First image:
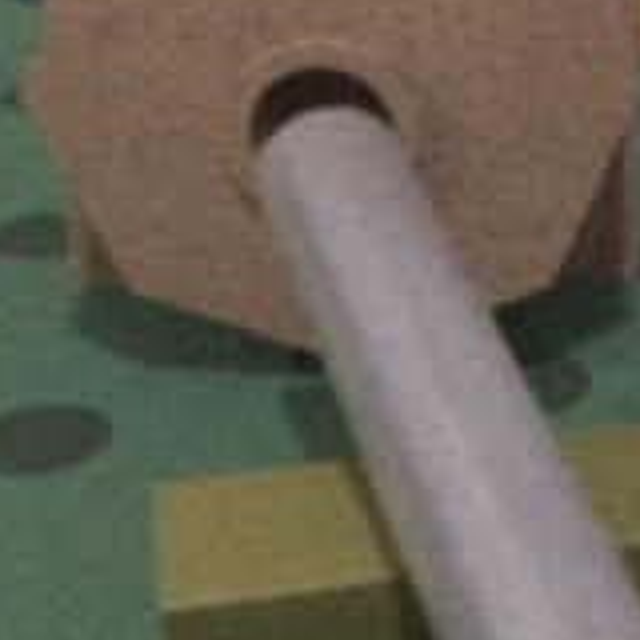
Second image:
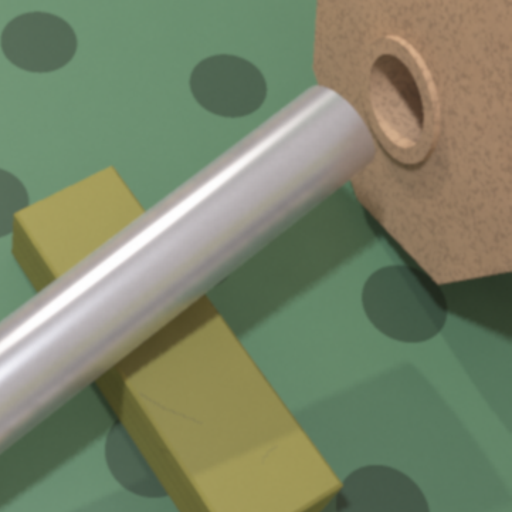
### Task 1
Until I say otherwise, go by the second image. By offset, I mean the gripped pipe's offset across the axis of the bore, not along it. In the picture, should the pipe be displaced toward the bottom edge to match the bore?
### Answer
No
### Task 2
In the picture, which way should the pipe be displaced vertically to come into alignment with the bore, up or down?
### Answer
Up
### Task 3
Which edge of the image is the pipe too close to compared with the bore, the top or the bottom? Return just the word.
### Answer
bottom
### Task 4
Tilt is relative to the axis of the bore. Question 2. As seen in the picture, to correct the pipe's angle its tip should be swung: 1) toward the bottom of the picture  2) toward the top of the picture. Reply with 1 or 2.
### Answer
1
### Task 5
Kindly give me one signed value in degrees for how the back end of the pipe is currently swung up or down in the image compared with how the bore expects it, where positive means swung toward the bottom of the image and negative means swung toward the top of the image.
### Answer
+20°
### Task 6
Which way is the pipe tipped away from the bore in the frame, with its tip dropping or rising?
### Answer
rising
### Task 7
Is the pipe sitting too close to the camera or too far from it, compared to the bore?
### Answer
Too close
